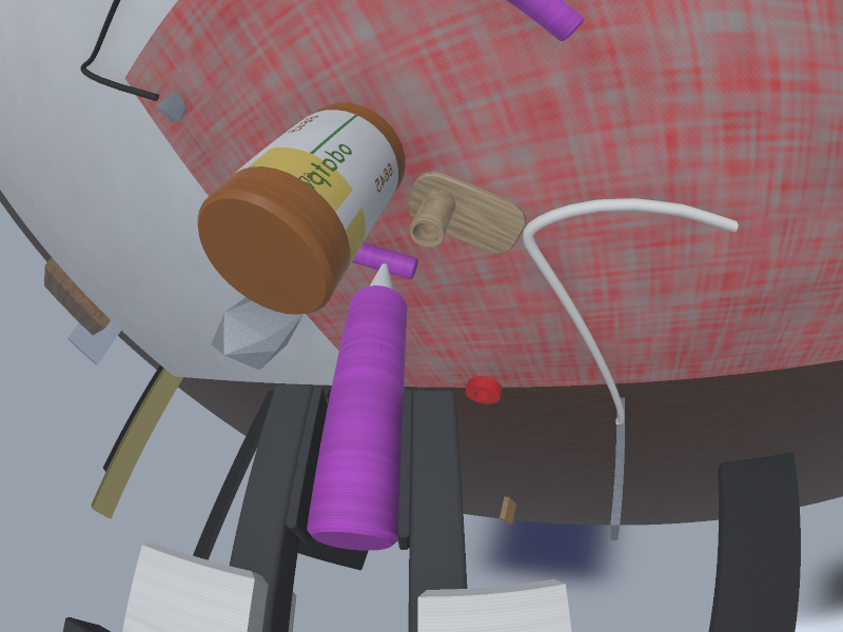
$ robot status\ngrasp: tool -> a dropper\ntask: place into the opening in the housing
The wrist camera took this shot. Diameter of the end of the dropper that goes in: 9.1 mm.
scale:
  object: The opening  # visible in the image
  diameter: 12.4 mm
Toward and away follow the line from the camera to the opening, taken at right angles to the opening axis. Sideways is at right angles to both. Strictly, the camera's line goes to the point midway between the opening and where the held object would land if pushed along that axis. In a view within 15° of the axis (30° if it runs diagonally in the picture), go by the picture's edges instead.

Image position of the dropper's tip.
(384, 266)

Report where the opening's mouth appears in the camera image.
(425, 233)

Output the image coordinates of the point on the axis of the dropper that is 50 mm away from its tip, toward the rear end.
(364, 417)

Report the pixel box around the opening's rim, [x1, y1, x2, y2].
[413, 223, 438, 244]

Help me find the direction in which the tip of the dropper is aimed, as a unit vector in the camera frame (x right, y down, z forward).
[0.00, -0.66, 0.75]

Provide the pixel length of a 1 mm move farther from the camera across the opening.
1.6

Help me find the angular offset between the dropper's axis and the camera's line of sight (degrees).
34°

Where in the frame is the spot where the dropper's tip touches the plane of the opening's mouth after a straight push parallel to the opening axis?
(435, 170)

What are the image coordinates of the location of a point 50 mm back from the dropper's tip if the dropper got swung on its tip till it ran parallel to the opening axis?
(307, 426)

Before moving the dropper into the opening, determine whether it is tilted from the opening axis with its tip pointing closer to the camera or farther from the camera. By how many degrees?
Farther, 15°

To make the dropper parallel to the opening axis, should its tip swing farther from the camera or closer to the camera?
Closer

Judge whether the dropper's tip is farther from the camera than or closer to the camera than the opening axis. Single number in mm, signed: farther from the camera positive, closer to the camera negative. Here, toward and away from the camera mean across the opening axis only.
-32.8
